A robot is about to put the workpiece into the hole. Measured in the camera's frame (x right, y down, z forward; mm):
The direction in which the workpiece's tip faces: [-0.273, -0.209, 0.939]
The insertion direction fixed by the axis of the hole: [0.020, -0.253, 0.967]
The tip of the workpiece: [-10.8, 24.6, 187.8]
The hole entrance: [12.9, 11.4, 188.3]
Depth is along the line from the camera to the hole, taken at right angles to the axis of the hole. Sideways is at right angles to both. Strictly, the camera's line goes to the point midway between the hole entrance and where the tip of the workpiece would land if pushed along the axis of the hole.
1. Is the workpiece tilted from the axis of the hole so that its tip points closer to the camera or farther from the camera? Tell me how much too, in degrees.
farther, 3 deg

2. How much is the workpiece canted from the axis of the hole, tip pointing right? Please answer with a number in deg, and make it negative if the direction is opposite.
-17

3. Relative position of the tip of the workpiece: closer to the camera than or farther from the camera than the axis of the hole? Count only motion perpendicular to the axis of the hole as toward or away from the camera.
farther

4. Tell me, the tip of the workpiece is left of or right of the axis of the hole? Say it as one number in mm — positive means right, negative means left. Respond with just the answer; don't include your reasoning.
-23.2
